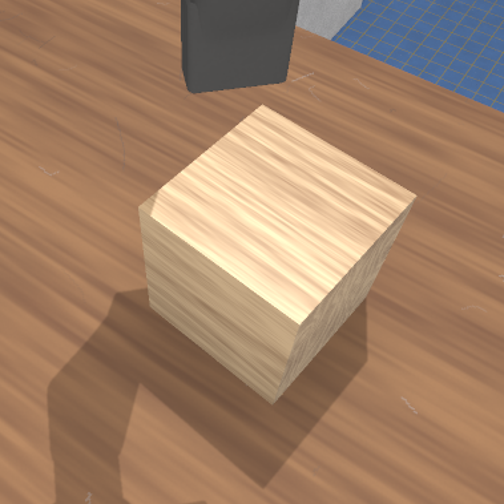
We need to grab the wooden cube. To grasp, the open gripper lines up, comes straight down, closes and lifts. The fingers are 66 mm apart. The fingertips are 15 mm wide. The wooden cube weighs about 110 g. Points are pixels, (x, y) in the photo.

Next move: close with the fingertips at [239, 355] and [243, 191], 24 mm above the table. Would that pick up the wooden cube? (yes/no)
no
